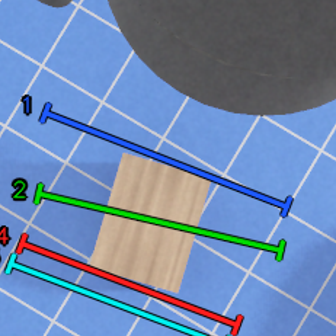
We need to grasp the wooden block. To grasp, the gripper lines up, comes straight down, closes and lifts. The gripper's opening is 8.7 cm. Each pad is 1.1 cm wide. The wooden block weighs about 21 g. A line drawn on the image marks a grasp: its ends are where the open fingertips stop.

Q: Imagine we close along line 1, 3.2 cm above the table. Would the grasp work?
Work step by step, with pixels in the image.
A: Open fingertips: (45, 112) and (286, 206)
Way in: clear.
Between the pads: nothing. They close 0.6 cm short of it.
Answer: No
